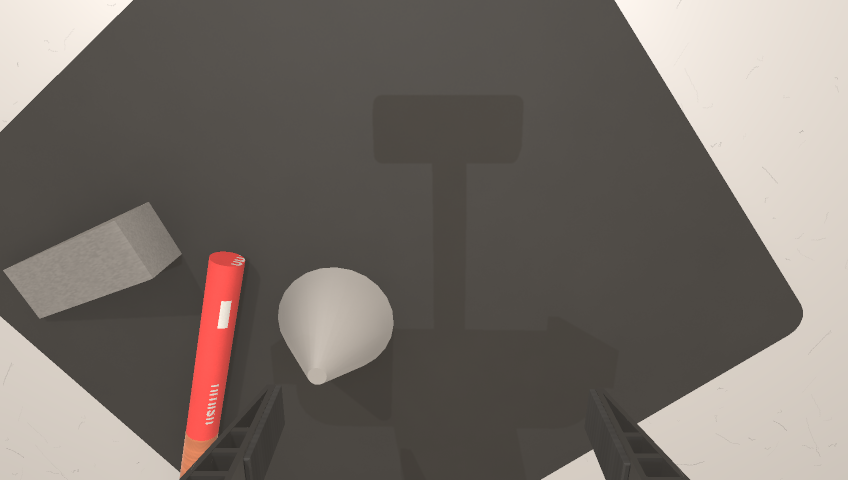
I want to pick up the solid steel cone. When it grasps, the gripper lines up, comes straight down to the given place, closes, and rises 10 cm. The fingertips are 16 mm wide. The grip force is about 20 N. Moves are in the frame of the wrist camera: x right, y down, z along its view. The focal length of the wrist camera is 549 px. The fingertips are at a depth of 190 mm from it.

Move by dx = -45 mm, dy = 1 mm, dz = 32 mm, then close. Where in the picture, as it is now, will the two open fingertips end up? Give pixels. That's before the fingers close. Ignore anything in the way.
[192, 381] and [450, 385]

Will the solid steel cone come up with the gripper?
No.

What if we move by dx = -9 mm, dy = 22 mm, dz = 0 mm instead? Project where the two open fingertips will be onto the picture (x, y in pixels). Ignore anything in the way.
[258, 468] and [560, 472]

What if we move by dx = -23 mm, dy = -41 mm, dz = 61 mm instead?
[267, 275] and [496, 278]

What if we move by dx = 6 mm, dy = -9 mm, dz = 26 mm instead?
[316, 363] and [582, 366]

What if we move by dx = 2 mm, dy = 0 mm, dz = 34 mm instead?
[310, 379] and [566, 382]
